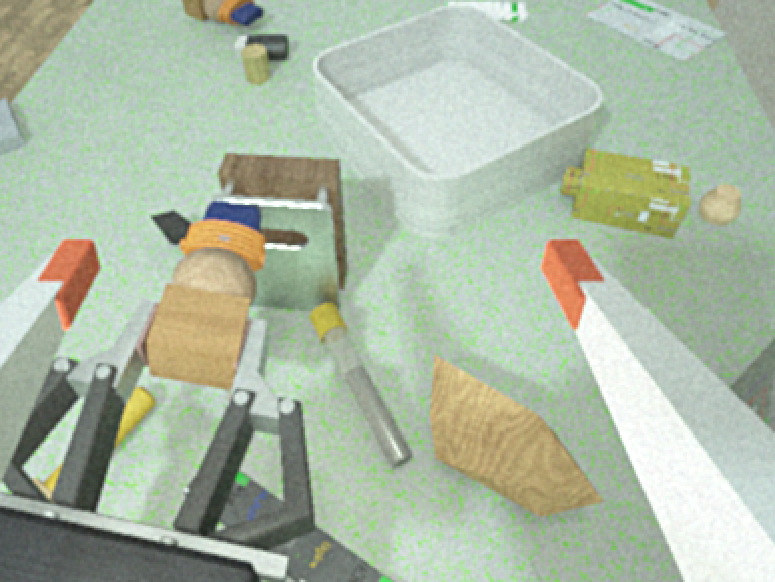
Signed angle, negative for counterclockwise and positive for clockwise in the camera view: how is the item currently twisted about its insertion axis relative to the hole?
14°

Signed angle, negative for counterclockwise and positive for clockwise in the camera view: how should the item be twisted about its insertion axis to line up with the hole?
-14°

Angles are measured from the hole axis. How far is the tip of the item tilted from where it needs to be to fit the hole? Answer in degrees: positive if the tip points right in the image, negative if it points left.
-3°

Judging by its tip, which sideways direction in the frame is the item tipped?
Left

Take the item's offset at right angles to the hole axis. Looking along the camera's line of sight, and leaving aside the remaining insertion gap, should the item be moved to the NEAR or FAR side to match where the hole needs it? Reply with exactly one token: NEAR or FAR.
FAR

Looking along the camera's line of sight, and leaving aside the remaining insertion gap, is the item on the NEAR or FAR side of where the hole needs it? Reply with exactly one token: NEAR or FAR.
NEAR

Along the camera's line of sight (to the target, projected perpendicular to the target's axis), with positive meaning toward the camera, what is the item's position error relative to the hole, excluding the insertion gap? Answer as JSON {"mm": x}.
{"mm": 13}

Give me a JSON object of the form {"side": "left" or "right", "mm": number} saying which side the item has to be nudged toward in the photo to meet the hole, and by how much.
{"side": "right", "mm": 22}

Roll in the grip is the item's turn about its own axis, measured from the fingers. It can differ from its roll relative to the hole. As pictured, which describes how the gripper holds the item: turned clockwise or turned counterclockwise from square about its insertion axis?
It's held turned clockwise from square.

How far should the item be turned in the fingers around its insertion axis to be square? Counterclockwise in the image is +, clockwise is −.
10°

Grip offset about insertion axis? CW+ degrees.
+10°
